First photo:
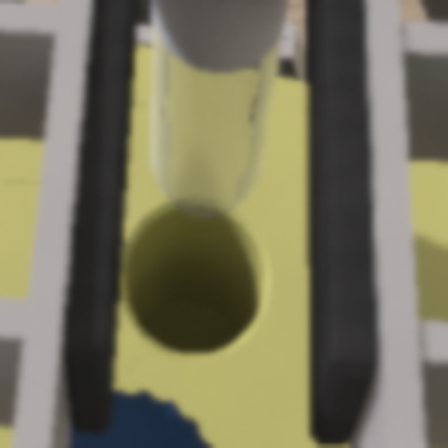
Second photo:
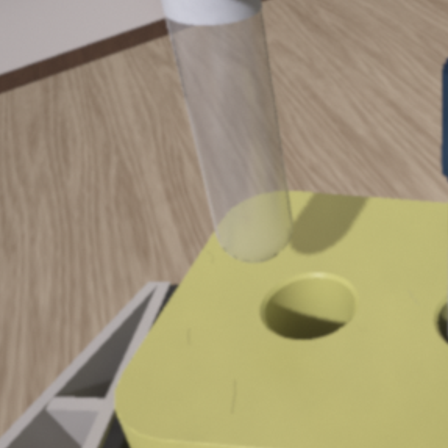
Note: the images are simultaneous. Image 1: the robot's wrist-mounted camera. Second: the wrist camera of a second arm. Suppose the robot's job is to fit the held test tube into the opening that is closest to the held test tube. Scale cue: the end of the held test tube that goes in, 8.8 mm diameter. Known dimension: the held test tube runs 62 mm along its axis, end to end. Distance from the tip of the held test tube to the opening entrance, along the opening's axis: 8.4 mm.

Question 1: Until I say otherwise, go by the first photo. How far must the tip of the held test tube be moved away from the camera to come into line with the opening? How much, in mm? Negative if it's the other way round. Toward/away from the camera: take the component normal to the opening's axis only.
-5.2
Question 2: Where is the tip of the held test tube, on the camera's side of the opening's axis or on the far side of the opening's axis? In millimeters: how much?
far side, 5.2 mm
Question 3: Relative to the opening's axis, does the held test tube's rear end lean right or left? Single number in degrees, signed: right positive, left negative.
0
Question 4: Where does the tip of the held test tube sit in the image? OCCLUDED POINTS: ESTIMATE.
x=204, y=174
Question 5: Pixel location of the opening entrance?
x=195, y=276
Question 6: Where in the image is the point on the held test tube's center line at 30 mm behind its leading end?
x=218, y=11
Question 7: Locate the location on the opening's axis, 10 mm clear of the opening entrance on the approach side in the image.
x=198, y=235
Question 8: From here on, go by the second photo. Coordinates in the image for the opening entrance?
x=310, y=304
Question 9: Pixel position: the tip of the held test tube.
x=259, y=254
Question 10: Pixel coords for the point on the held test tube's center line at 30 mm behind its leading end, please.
x=215, y=14
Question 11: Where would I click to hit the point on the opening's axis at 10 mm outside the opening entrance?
x=301, y=244
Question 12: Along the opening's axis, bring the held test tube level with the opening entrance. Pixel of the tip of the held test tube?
x=269, y=304
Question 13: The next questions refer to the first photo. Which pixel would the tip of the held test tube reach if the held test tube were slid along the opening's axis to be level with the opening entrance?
x=201, y=210
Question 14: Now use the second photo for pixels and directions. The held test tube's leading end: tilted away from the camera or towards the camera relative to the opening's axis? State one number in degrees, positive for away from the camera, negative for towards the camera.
0
